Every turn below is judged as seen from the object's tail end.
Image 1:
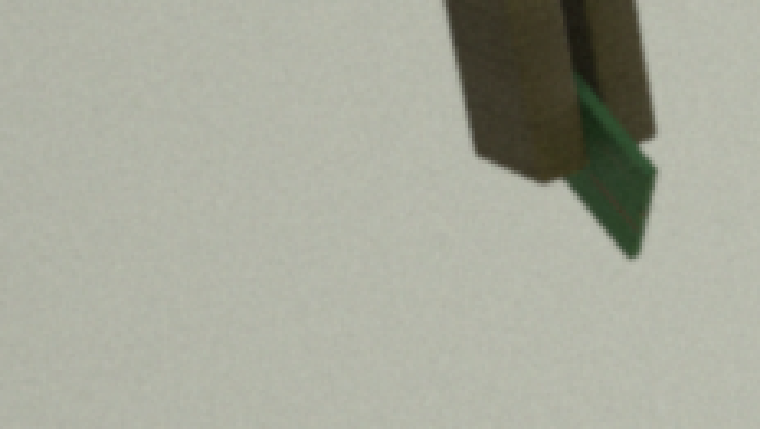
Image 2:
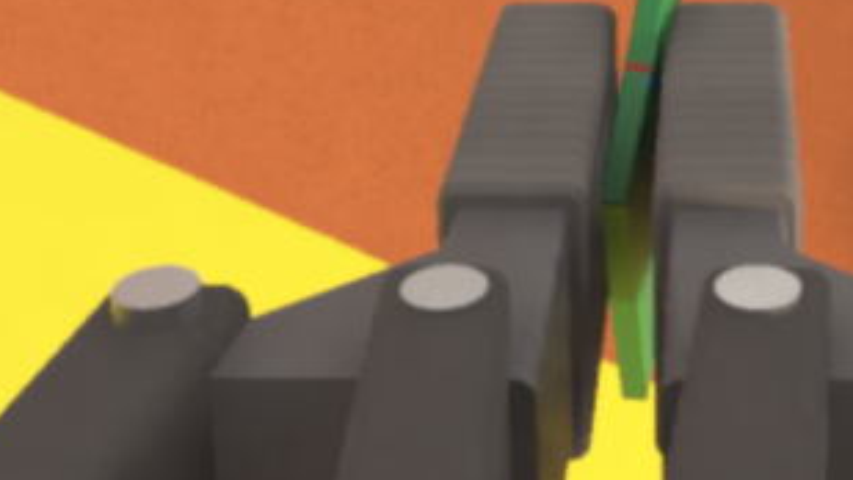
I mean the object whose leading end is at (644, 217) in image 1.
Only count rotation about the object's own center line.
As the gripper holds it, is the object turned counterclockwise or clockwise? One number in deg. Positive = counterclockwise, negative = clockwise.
-7
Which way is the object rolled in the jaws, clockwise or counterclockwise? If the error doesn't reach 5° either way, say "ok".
clockwise
